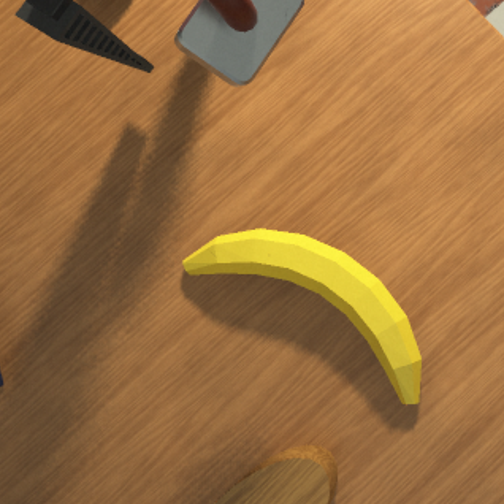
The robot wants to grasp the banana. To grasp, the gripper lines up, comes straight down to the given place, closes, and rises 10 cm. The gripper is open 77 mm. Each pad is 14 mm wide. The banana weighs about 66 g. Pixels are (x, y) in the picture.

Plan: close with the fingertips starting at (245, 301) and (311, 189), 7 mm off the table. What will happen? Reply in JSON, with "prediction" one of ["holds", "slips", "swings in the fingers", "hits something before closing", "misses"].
{"prediction": "holds"}
